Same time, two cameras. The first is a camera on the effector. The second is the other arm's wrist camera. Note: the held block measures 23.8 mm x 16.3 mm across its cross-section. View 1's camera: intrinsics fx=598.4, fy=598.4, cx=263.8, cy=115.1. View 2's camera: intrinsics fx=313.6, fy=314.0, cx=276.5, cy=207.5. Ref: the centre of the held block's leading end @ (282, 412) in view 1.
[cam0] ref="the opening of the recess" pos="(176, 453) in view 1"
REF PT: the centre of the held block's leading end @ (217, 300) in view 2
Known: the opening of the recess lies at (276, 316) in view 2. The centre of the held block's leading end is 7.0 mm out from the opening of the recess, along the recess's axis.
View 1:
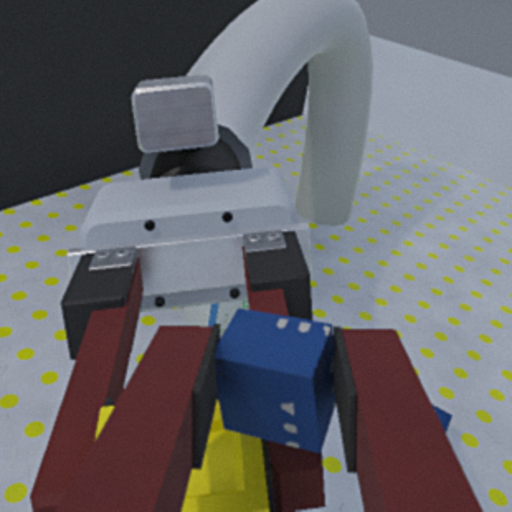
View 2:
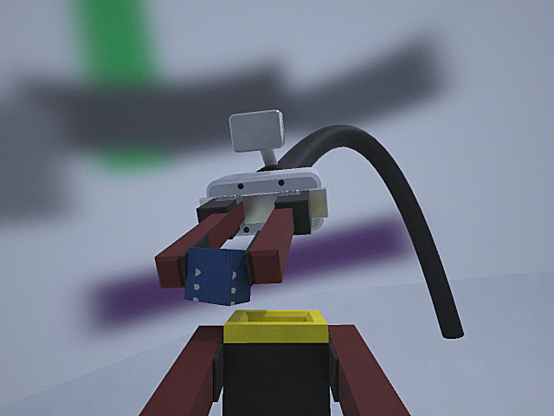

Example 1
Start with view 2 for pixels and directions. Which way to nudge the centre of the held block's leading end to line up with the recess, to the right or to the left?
right
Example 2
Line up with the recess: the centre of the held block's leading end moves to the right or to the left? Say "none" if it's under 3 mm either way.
right
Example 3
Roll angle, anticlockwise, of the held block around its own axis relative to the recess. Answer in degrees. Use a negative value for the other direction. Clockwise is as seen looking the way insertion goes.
-27
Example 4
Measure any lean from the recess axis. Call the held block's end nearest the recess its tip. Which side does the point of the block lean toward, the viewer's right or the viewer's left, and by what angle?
The viewer's left, 3°
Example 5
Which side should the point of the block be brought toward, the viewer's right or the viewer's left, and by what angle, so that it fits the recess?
The viewer's right, 3°
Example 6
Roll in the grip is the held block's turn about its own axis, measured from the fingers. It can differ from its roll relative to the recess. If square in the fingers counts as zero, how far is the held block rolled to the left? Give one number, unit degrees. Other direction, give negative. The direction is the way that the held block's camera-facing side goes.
19
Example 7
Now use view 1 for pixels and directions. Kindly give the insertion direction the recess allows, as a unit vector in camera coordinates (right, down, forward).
[0.06, 0.92, 0.38]
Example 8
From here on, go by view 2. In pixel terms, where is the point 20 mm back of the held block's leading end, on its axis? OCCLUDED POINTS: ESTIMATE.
(220, 255)
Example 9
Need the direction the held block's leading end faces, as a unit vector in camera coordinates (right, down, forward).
[-0.05, 0.99, -0.14]
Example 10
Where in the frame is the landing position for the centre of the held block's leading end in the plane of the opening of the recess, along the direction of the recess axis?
(217, 317)
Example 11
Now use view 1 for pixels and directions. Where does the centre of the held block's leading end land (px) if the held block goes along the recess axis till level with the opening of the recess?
(283, 433)
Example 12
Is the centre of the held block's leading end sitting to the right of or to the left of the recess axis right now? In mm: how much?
right, 26.1 mm
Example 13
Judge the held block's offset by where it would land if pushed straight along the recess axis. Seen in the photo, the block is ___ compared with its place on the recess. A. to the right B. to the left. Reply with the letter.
A
